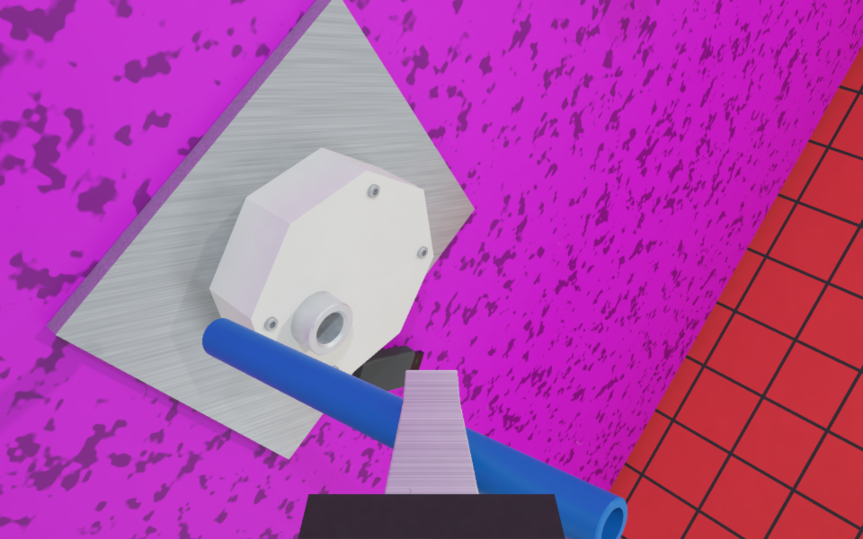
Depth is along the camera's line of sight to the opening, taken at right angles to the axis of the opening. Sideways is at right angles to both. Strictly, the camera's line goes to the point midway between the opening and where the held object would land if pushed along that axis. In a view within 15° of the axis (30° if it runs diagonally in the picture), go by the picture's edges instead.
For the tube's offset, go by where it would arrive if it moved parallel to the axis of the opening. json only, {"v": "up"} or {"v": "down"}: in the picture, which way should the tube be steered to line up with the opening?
{"v": "up"}
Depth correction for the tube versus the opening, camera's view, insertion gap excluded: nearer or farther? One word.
farther
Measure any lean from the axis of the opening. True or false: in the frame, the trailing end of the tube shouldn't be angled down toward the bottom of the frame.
False
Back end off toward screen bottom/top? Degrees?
Toward screen top, 8°
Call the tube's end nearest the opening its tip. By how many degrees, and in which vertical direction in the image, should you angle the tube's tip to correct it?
8° up
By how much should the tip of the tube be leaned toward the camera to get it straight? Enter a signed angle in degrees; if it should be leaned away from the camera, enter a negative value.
9°
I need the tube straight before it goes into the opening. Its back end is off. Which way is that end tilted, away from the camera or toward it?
Toward the camera.
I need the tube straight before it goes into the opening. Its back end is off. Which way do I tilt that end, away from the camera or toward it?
Away from the camera.
